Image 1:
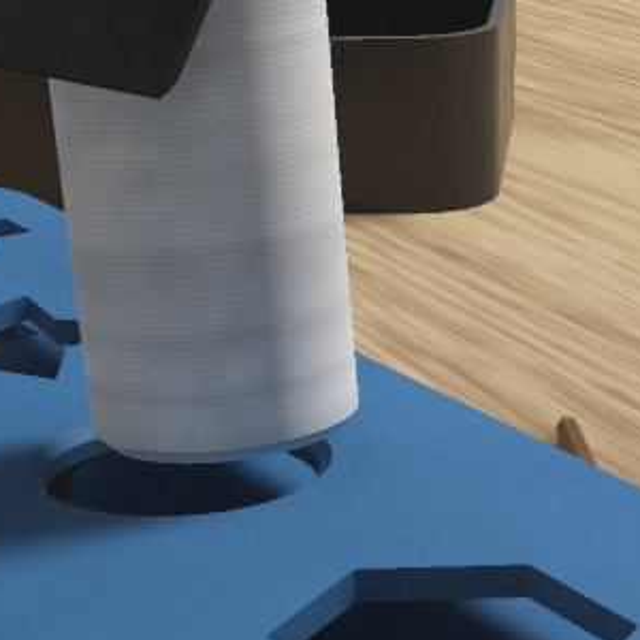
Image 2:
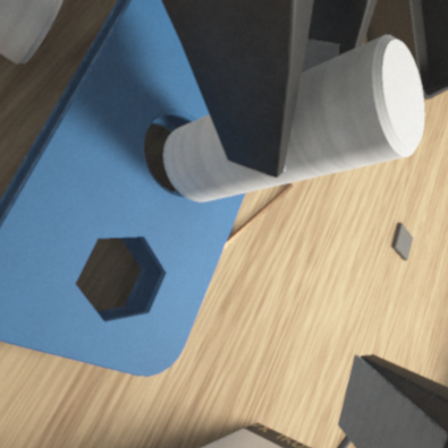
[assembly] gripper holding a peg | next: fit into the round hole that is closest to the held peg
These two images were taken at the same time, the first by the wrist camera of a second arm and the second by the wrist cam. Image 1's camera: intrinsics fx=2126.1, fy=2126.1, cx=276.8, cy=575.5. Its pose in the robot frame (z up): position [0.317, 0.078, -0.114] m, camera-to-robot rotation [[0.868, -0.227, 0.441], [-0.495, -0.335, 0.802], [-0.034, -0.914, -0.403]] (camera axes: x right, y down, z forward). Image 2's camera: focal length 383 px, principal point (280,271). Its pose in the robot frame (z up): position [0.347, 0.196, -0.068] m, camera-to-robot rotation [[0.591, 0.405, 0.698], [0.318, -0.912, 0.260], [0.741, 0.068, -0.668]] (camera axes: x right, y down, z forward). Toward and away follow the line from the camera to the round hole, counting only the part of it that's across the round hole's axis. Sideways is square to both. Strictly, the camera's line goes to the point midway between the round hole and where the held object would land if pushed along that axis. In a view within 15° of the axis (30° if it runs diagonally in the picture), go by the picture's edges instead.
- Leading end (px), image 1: (226,428)
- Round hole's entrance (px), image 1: (180,458)
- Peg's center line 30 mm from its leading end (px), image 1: (195,127)
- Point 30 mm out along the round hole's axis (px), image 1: (163,163)
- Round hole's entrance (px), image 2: (182,154)
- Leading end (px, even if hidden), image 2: (193,165)
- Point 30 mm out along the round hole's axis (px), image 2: (237,141)
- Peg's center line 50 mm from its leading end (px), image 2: (303,129)
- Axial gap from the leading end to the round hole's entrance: 3.0 mm
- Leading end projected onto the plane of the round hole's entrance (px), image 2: (188,166)
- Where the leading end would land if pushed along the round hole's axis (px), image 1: (227,456)
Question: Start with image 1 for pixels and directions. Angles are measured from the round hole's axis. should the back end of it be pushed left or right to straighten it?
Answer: right
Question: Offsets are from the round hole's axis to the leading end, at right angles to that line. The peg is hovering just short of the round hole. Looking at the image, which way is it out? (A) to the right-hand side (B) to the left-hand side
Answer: A
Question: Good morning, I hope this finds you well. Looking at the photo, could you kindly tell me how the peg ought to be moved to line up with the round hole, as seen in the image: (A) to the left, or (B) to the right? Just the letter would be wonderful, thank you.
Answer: A
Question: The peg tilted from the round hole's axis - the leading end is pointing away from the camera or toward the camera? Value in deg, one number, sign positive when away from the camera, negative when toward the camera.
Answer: -4
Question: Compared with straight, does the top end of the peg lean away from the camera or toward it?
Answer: away
